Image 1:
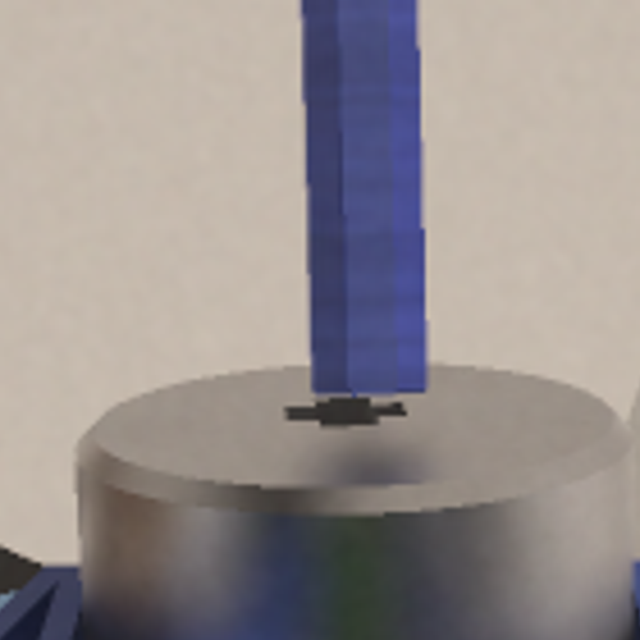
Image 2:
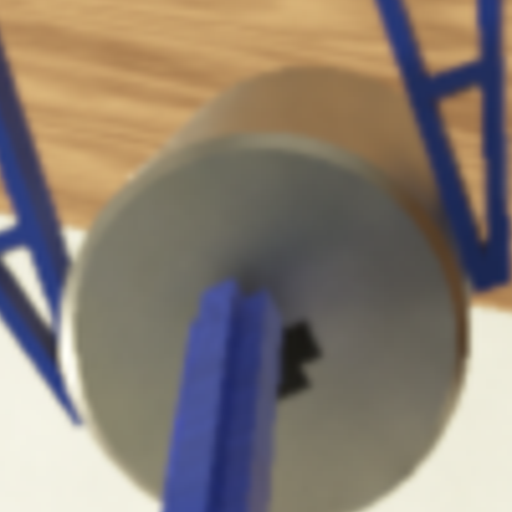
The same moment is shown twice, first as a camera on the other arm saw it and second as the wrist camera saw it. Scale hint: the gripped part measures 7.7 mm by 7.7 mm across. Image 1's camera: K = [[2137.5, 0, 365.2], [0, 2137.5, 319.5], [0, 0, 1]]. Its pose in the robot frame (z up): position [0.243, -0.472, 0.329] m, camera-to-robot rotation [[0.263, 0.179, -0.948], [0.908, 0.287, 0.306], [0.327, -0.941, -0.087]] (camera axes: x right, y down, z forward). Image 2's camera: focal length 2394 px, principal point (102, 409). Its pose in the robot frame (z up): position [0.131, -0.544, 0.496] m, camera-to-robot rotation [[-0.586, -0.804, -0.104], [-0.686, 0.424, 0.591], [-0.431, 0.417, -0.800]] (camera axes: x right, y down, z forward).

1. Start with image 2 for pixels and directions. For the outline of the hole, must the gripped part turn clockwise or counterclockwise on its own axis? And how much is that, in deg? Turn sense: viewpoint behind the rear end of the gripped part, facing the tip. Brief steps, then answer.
Across its tip, its midline runs from (198, 335) to (274, 302)
Matched to the hole, that would run from (198, 335) to (274, 302)
So it's rolled about 0°
Final answer: 0°
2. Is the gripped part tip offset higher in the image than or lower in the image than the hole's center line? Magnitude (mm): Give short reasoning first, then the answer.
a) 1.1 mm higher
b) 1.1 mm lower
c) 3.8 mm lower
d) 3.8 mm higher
Tip at (236, 319), hole at (273, 355)
Gap along the axis ≈ 2.4 mm
Pushed straight in, it lands at (239, 314)
Its miss has a component of 40.5 px toward the top of the picture
Scale that way ≈ 10.58 px/mm
Offset = 40.5 / 10.58 = 3.8 mm
Final answer: d
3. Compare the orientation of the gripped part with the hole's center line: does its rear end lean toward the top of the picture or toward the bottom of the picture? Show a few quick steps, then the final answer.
Tip at (236, 319)
30 mm back along its center line: (221, 448)
If it were straight, that would be at (199, 394)
The difference has a component of 54.3 px toward the bottom of the picture
At about 12.18 px/mm, that's 54.3 / 12.18 = 4.5 mm
Its rear end leans asin(4.5 / 30) = 9° that way, so its tip points toward the top of the picture
Final answer: Down
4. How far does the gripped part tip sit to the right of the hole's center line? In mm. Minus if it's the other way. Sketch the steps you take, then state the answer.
Tip at (236, 319), hole at (273, 355)
Gap along the axis ≈ 2.4 mm
Pushed straight in, it lands at (239, 314)
Its miss has a component of 35.4 px left
Scale that way ≈ 10.79 px/mm
Offset = 35.4 / 10.79 = 3.3 mm
Final answer: -3.3
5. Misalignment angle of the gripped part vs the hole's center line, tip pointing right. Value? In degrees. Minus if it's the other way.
-3
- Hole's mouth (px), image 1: (345, 411)
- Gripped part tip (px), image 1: (368, 392)
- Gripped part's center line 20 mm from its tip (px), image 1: (361, 93)
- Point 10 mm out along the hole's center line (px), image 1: (341, 270)
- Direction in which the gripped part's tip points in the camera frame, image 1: [0.03, 1.00, 0.03]
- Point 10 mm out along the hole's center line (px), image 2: (264, 379)
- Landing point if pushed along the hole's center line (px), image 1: (369, 427)
